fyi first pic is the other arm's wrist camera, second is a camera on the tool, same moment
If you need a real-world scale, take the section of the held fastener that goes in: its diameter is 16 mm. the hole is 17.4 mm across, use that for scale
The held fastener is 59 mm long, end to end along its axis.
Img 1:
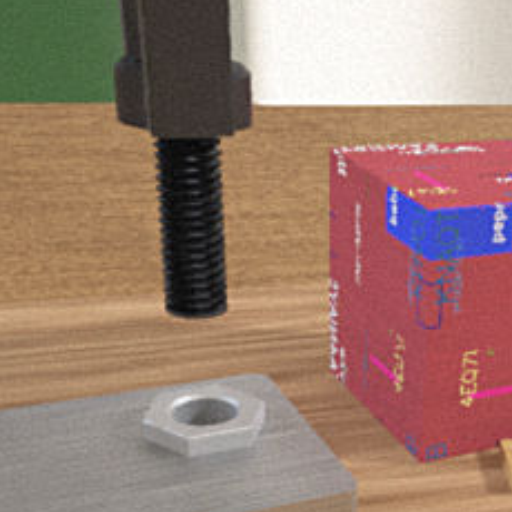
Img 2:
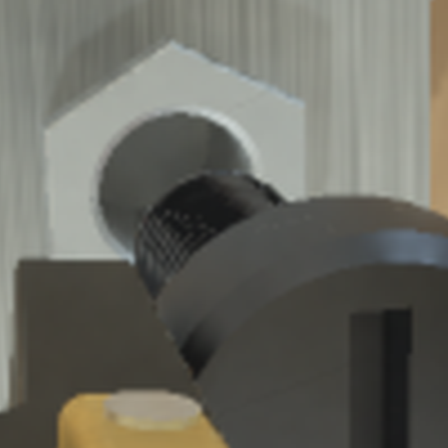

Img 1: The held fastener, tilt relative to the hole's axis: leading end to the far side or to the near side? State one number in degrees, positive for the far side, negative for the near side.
-1
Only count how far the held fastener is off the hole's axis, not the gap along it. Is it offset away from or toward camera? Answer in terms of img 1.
Toward
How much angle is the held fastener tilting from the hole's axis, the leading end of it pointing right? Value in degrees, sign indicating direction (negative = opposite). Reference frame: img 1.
-1
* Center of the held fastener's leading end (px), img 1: (196,309)
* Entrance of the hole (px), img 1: (204,409)
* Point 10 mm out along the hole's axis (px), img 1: (202,375)
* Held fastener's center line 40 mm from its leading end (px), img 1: (187,148)
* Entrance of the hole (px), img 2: (177,192)
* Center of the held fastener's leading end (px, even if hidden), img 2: (213,247)
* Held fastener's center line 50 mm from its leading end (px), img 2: (343,415)
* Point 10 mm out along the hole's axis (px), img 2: (191,210)
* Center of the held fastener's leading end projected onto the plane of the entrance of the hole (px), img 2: (171,189)
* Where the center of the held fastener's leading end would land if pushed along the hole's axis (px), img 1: (203,410)
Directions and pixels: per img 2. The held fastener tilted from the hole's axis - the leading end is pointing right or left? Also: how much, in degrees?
Left, 1°
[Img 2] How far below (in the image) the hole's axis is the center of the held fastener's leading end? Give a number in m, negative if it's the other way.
0.000
